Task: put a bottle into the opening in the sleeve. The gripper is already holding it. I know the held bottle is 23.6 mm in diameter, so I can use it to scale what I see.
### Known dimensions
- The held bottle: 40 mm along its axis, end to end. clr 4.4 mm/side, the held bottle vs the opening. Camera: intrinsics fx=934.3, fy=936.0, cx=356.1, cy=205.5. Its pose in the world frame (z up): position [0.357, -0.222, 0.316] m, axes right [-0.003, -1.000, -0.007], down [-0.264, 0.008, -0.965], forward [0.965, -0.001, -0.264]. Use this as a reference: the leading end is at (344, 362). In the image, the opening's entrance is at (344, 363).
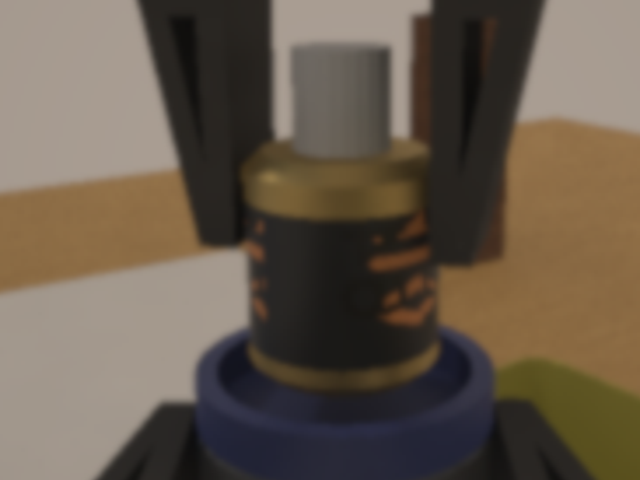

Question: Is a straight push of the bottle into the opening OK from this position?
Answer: Yes. It's lined up and straight, so slide it straight in.
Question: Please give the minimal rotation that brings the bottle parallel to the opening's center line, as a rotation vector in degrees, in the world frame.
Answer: [0, 0, 0]
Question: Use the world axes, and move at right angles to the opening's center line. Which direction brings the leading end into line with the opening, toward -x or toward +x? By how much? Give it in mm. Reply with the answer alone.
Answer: 0 mm
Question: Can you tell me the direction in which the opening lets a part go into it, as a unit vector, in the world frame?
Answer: [-0.01, 0.00, -1.00]
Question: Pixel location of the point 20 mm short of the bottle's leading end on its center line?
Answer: (343, 209)
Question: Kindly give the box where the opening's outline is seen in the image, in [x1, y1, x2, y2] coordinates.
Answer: [216, 316, 473, 424]
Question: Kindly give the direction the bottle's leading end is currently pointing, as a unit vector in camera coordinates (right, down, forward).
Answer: [0.01, 0.97, 0.25]
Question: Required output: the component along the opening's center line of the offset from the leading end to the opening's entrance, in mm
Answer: 0
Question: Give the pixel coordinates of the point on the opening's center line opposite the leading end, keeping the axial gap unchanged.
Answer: (344, 362)
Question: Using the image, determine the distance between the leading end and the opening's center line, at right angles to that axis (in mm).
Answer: 0
